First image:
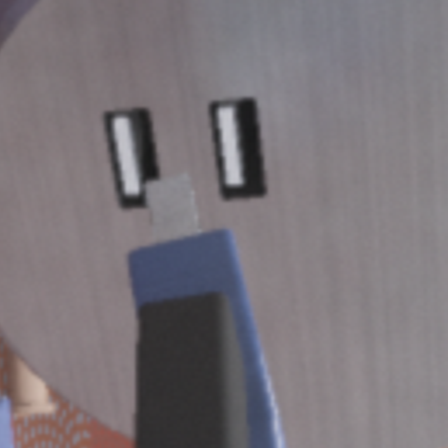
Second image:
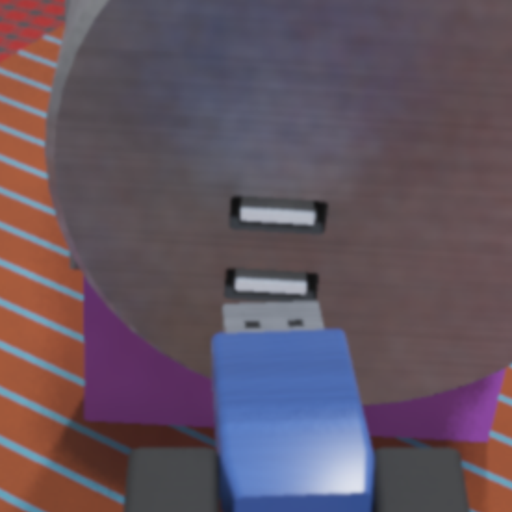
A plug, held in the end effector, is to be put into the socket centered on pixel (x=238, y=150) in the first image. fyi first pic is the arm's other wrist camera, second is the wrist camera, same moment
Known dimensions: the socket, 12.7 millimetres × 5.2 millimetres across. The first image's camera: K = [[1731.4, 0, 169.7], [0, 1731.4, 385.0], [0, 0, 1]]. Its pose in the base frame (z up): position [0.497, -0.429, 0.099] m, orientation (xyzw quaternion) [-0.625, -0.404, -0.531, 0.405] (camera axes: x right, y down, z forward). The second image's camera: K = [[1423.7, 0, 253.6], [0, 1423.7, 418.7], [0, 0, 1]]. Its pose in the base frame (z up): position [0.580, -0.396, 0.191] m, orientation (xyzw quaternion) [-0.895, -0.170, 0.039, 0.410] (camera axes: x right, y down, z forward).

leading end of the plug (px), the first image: (176, 223)
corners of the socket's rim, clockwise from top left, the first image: (207, 101), (256, 96), (267, 197), (220, 201)
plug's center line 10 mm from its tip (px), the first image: (189, 284)
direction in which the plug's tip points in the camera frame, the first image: [-0.12, -0.66, 0.74]
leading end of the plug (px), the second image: (270, 317)
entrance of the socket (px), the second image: (278, 215)
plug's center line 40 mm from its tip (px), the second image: (299, 506)
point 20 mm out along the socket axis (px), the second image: (279, 307)
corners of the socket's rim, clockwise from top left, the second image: (230, 195), (328, 201), (324, 235), (228, 229)
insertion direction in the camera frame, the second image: [0.00, -0.66, 0.75]
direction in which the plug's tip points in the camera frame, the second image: [-0.06, -0.55, 0.84]
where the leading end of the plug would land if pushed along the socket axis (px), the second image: (269, 254)
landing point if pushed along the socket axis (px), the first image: (180, 150)

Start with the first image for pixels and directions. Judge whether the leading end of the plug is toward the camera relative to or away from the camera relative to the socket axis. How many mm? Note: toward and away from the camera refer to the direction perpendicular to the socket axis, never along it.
away, 0.3 mm

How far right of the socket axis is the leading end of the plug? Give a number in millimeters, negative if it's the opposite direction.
-6.2

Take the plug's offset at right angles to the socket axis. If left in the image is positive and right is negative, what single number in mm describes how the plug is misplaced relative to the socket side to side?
+6.2 mm

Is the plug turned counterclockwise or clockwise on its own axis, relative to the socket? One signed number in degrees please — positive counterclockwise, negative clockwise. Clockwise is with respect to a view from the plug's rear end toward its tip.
4

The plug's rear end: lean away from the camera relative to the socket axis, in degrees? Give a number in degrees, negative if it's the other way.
2

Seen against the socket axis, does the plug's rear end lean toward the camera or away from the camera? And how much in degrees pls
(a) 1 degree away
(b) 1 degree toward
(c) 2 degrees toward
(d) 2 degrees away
d

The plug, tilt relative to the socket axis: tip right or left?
left
